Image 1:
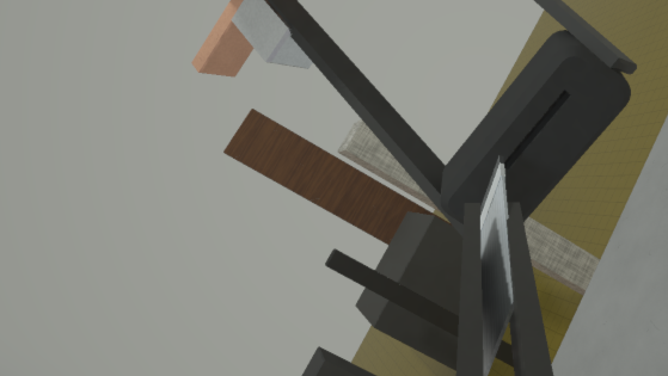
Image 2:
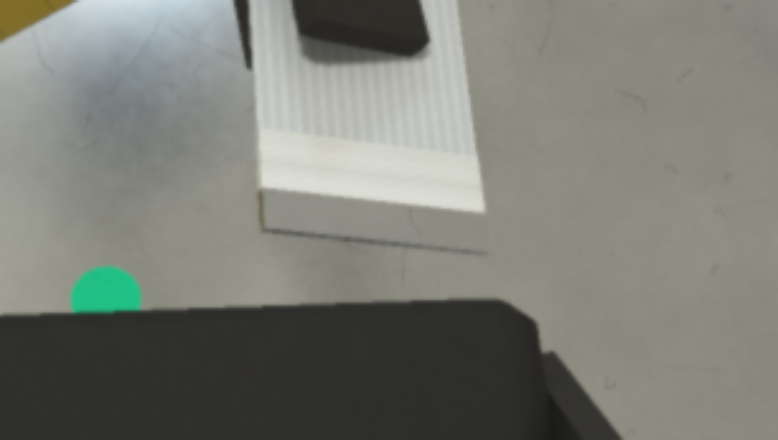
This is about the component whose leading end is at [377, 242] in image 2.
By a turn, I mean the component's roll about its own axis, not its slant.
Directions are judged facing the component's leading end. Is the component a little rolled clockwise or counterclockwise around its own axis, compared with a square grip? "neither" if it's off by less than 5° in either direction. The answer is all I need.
Counterclockwise
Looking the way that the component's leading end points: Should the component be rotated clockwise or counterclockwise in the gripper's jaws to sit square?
Counterclockwise
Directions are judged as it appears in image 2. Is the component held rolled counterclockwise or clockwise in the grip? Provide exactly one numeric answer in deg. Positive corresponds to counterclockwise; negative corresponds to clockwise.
18
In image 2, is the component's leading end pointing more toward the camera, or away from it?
Toward
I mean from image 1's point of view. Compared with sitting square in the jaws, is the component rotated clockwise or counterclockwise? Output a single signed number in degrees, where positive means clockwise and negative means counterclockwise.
18
